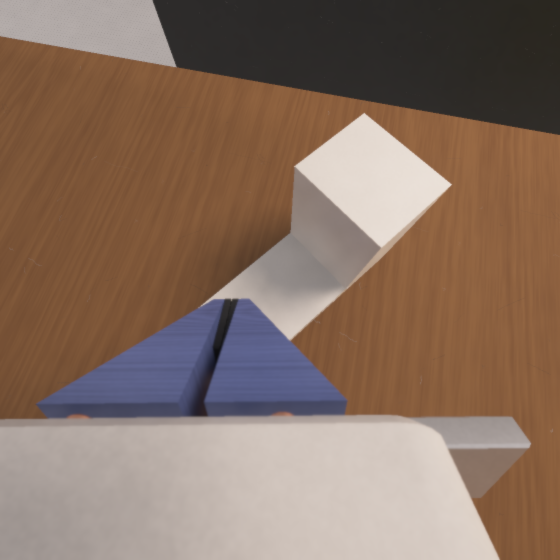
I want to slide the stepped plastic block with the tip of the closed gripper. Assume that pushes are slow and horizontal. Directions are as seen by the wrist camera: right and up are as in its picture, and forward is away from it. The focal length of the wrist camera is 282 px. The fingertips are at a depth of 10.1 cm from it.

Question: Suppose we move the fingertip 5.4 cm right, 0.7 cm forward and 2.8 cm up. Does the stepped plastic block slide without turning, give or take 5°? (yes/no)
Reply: no

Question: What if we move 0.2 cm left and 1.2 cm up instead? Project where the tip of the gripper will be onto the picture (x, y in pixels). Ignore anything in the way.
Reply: (229, 278)

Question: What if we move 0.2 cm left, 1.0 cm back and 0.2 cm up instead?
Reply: (222, 308)
